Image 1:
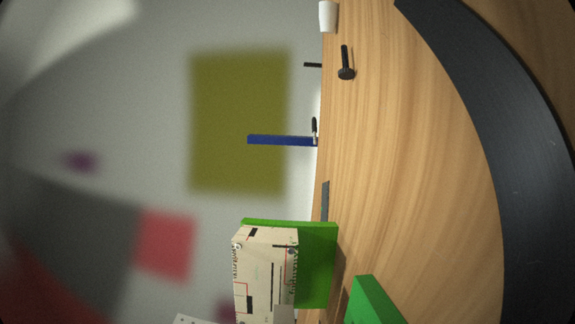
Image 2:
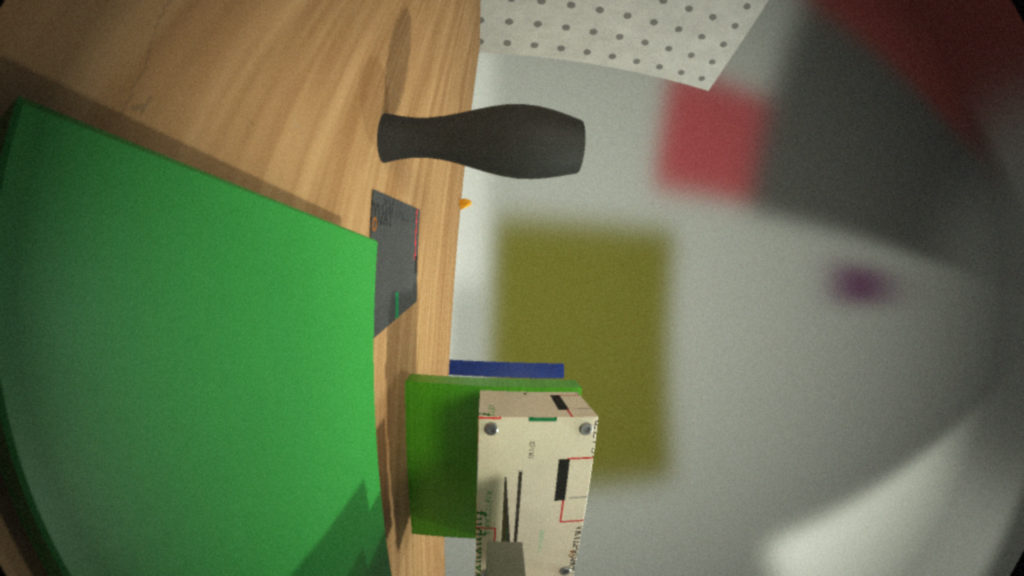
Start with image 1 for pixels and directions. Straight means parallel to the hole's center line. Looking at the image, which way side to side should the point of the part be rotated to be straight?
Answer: Right
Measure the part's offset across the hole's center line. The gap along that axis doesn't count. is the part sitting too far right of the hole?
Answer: yes
